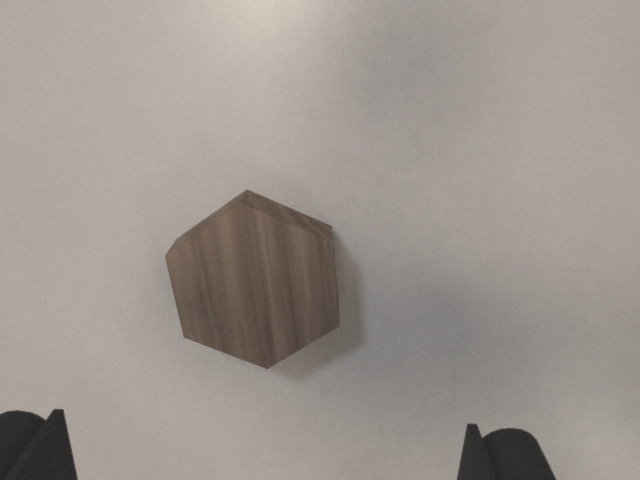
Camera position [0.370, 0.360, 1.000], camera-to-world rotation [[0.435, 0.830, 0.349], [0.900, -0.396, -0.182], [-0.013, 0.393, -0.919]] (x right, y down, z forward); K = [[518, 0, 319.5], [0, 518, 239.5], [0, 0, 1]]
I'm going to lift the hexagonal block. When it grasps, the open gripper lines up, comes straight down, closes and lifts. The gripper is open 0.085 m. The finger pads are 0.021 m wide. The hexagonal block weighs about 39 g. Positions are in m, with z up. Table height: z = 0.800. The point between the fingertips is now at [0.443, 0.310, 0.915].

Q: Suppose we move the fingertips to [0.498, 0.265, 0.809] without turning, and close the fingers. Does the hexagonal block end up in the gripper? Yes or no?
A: No

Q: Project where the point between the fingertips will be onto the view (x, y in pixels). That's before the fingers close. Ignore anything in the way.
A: [260, 388]

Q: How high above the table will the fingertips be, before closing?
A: 0.009 m
